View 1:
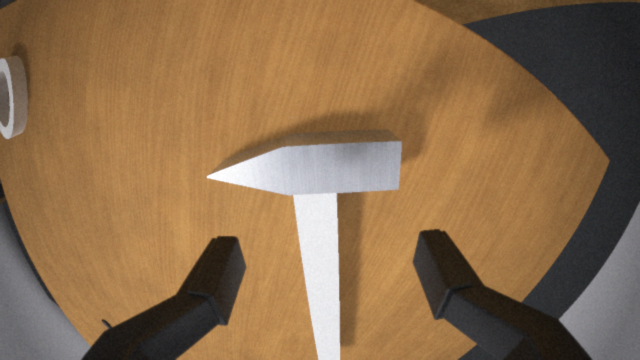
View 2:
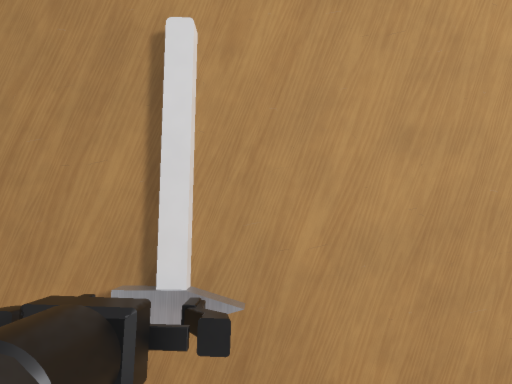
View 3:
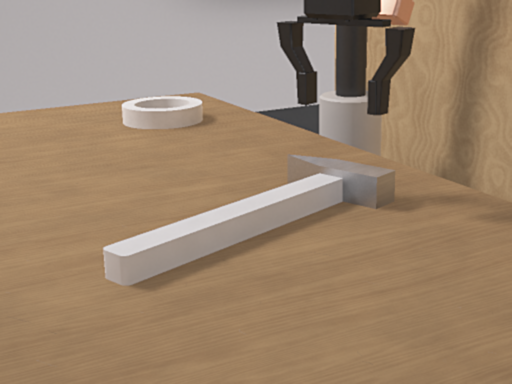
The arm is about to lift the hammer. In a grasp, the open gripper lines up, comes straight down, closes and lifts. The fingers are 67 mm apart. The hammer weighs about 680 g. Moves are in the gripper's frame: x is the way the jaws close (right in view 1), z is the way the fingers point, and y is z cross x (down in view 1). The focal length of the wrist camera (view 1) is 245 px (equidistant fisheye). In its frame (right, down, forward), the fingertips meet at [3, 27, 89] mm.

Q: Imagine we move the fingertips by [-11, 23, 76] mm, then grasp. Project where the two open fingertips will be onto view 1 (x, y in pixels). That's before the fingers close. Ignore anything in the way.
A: [263, 204] and [359, 202]

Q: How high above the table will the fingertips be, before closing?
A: 8 mm

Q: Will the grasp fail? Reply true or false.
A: false
